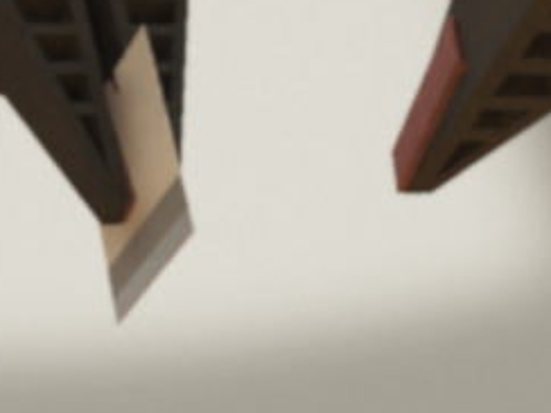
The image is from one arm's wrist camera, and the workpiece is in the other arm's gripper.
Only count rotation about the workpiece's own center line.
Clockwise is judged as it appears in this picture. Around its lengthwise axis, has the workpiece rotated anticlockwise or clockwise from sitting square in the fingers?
Clockwise
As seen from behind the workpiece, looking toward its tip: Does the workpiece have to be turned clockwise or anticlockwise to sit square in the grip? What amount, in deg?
Clockwise, 12 degrees
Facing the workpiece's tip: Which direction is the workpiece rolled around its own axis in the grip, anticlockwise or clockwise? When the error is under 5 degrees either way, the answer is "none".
Clockwise
